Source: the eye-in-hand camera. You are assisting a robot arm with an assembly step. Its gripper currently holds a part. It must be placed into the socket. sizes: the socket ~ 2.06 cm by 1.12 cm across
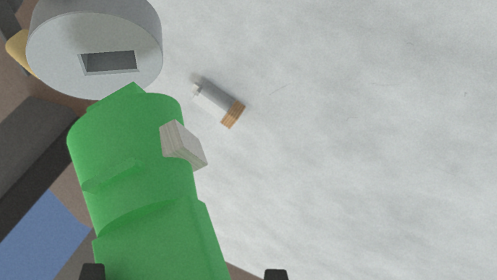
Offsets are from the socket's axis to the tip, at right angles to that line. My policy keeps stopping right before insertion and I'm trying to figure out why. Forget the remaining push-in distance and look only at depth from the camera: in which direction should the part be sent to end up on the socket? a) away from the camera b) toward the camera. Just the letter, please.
a

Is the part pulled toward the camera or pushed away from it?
pulled

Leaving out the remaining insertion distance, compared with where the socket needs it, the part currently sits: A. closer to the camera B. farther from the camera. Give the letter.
A

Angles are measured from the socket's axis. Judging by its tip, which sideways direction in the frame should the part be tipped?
Right

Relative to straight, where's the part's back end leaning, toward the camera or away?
It's leaning toward the camera.

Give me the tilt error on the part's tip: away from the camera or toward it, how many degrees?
Away from the camera, 2.1°

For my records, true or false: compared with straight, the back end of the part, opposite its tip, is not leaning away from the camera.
True

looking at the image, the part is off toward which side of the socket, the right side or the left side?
the right side

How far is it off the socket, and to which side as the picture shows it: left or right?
3 mm to the right

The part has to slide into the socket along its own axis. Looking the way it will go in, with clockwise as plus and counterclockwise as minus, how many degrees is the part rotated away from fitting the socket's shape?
-25.1°
